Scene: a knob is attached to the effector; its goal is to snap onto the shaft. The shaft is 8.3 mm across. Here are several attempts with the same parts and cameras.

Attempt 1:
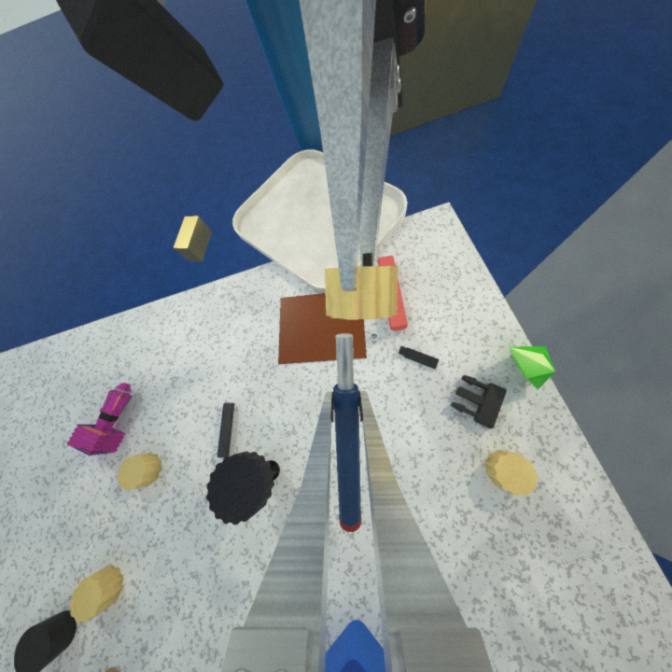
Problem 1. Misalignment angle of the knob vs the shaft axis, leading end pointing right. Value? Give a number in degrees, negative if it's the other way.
-0.7

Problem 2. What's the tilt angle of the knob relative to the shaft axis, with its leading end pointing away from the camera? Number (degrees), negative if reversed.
-1.5
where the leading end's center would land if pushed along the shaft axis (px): (361, 335)
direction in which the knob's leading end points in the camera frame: [0.03, 0.97, 0.23]

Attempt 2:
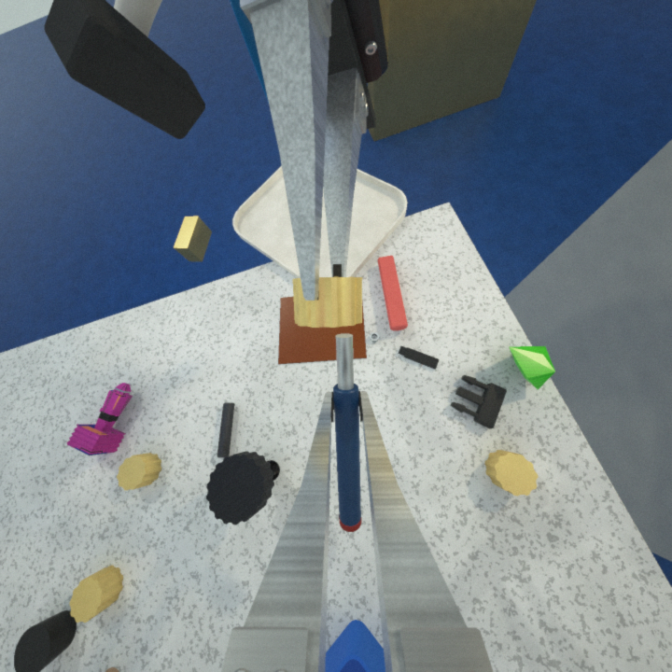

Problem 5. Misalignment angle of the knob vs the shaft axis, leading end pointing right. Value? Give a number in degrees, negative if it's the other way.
-1.3

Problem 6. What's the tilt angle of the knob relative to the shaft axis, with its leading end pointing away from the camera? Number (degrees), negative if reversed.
-3.4
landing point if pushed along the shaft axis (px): (329, 335)
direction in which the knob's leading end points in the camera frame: [0.02, 0.98, 0.19]

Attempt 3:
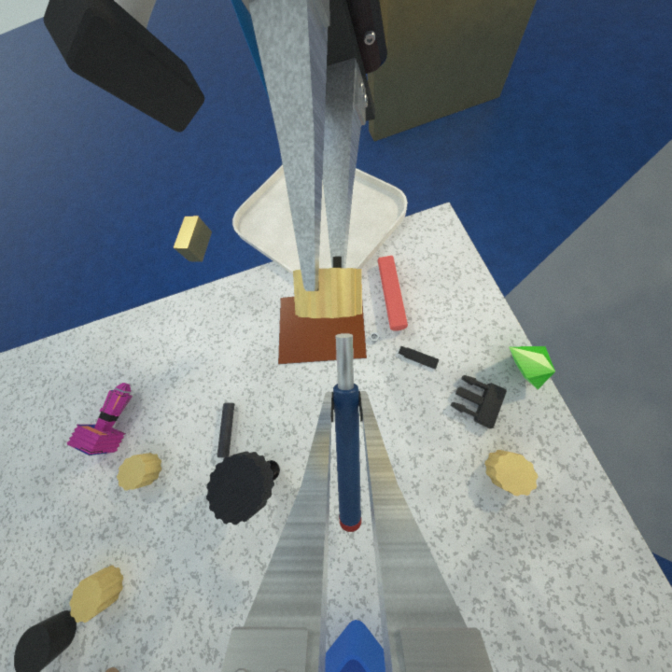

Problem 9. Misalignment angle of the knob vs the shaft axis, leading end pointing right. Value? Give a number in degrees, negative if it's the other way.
-1.0

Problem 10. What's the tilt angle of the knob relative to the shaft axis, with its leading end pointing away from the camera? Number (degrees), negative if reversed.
-2.5
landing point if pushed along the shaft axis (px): (329, 333)
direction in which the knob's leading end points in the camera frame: [0.02, 0.98, 0.21]
